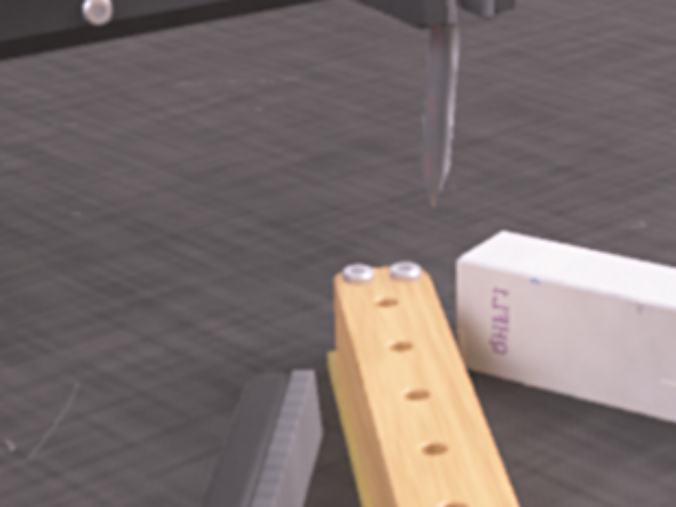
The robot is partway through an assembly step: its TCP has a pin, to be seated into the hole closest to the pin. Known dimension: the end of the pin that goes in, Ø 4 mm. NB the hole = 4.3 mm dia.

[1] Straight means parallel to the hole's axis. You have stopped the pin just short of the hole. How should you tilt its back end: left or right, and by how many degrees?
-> Left, 4°

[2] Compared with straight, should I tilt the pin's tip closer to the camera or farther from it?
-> Closer to the camera.

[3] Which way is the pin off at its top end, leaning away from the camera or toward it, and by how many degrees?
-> Toward the camera, 9°

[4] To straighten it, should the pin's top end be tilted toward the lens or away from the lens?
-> Away from the lens, 9 degrees.

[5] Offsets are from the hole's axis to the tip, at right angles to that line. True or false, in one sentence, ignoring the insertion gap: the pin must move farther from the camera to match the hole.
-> True, it must move farther from the camera.
